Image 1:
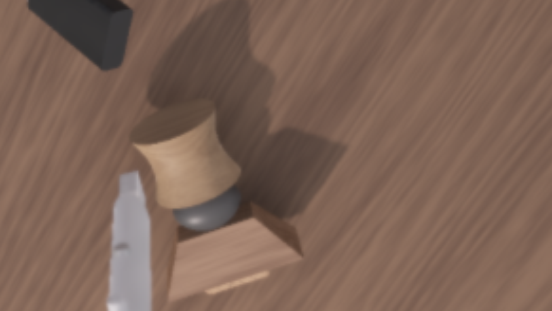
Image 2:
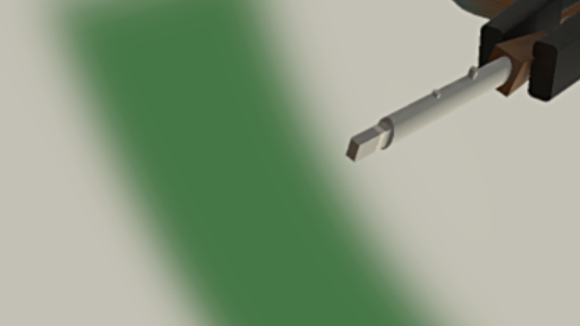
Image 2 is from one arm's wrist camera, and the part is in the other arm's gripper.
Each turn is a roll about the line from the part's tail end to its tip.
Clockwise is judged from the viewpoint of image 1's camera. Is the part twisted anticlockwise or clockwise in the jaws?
Anticlockwise
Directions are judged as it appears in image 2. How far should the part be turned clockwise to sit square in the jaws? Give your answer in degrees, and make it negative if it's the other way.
-16.0
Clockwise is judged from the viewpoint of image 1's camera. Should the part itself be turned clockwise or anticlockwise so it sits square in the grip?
Clockwise
